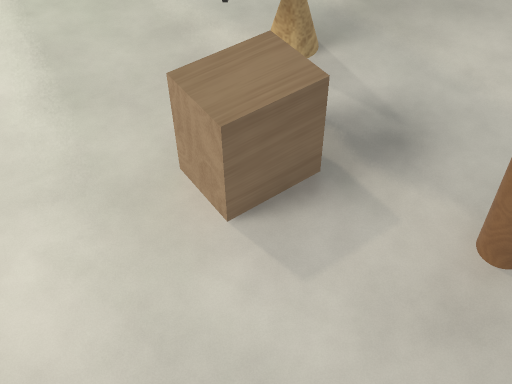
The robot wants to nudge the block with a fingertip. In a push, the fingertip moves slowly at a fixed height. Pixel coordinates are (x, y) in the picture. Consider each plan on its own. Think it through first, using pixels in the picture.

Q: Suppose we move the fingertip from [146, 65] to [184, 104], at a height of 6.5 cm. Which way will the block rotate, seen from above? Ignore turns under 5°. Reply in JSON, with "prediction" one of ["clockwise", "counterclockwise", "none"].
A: Center of mass: [248, 125]
Looking along the push, its line passes 3.5 cm right of the center of mass.
Pushing on the right turns it counterclockwise.
Answer: {"prediction": "counterclockwise"}

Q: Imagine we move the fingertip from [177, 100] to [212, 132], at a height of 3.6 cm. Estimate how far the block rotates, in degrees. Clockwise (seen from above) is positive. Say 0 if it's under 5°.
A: Center of mass: [248, 125]
Looking along the push, its line passes 2.0 cm right of the center of mass.
Pushing on the right turns it counterclockwise.
Answer: -33
